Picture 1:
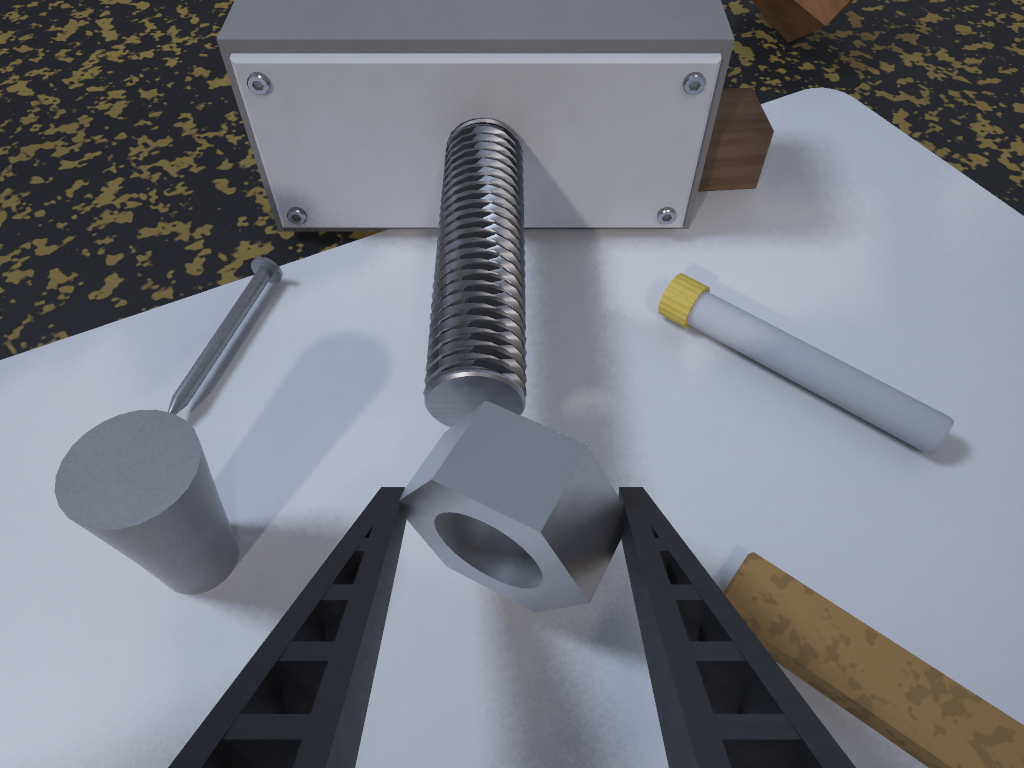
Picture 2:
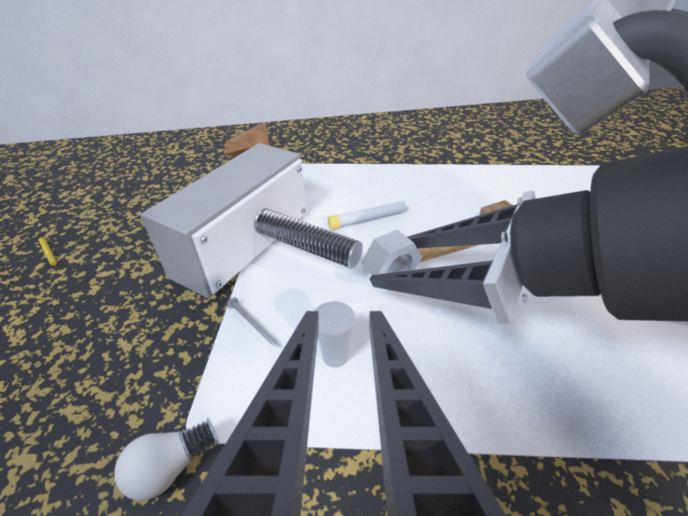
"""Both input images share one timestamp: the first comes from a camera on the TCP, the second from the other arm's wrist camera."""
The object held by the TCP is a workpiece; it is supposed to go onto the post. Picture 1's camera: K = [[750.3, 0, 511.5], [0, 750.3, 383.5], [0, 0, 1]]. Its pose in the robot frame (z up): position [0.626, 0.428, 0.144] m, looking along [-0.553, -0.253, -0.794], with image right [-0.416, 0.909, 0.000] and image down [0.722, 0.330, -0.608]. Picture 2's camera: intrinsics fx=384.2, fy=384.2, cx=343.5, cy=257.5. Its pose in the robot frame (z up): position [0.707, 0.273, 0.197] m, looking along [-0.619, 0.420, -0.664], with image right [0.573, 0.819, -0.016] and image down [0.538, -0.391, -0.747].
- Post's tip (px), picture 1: (475, 405)
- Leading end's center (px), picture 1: (534, 472)
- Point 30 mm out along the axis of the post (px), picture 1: (469, 552)
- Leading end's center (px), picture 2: (384, 252)
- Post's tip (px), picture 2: (356, 255)
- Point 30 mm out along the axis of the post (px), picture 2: (397, 270)
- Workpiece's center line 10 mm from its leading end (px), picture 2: (393, 261)
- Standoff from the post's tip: 14.9 mm
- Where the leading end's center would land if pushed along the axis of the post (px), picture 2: (364, 245)
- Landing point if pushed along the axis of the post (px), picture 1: (533, 404)
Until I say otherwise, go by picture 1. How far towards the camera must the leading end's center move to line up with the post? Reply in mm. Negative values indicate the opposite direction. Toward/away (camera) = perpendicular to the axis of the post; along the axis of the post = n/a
-0.5
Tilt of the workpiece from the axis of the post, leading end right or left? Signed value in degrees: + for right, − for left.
28.2
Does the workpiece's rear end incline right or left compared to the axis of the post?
Left
